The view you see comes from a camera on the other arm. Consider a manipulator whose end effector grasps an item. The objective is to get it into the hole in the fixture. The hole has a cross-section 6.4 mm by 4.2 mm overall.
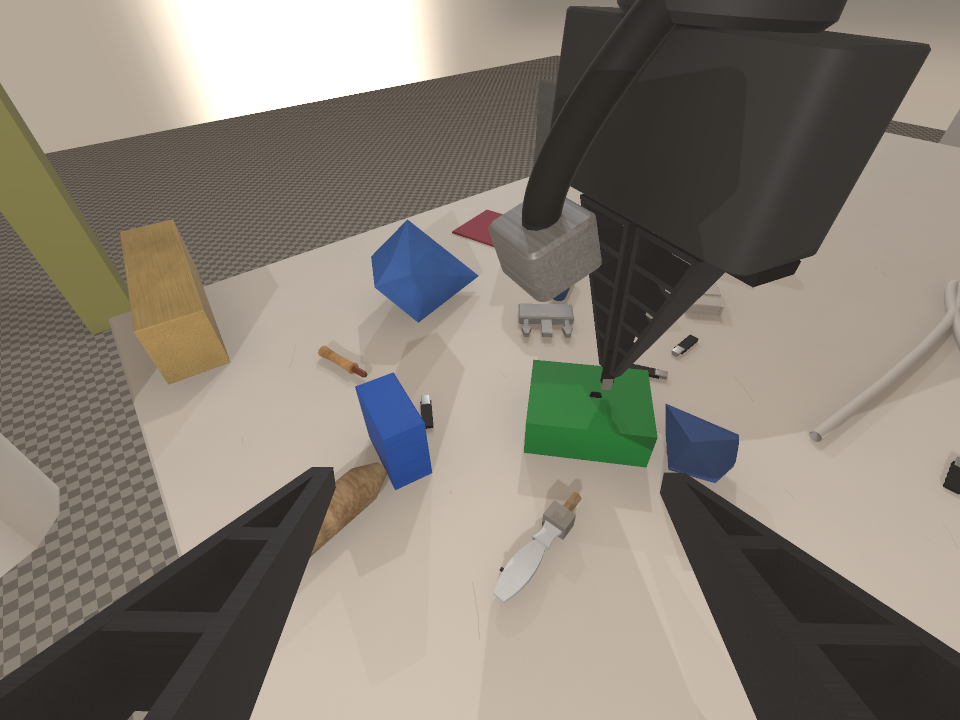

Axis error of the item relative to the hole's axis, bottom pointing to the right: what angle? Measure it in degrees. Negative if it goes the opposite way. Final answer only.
1
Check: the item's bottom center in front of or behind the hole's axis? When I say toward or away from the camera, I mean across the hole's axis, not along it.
behind
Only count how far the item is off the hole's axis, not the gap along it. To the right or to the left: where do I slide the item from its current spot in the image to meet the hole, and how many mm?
To the left, 4.4 mm
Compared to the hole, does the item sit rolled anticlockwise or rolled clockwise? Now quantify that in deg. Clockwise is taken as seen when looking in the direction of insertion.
Can't tell exactly from this view: somewhere between 14° clockwise and 19° anticlockwise. A closer look or another angle would help.
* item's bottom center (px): [605, 387]
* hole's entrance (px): [595, 394]
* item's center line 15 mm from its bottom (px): [609, 367]
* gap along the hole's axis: 0.54 cm
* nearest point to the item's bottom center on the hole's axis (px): [597, 388]
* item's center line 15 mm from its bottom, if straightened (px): [610, 368]
